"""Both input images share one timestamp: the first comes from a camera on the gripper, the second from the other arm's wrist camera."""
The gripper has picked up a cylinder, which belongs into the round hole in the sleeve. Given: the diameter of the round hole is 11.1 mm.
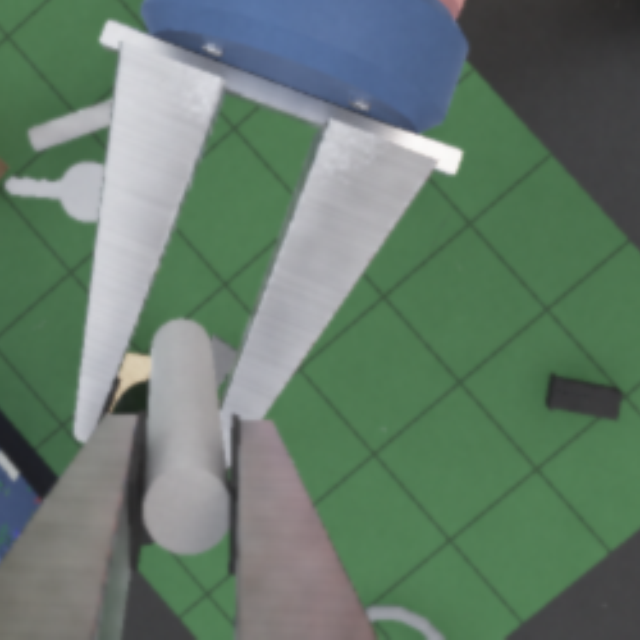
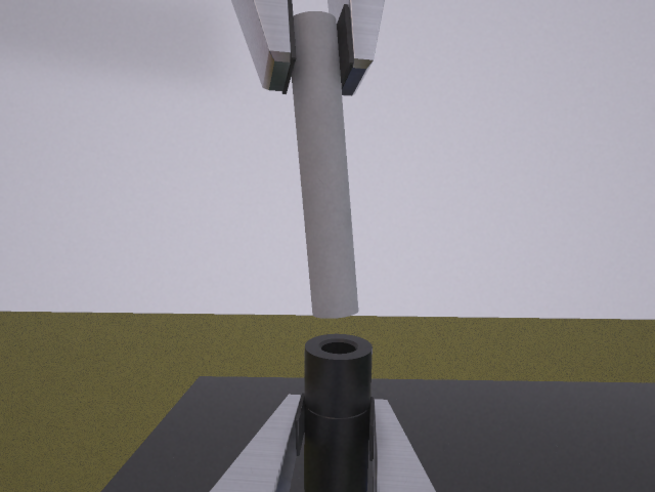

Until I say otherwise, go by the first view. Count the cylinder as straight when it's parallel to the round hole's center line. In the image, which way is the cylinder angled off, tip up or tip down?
Tip up
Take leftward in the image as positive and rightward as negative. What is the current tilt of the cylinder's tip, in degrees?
4°
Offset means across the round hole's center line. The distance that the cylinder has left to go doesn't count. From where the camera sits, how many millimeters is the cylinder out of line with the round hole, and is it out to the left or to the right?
11 mm, to the right
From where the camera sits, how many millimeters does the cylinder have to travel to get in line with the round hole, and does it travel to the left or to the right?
11 mm, to the left
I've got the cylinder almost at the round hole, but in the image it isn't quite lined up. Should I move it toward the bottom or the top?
bottom
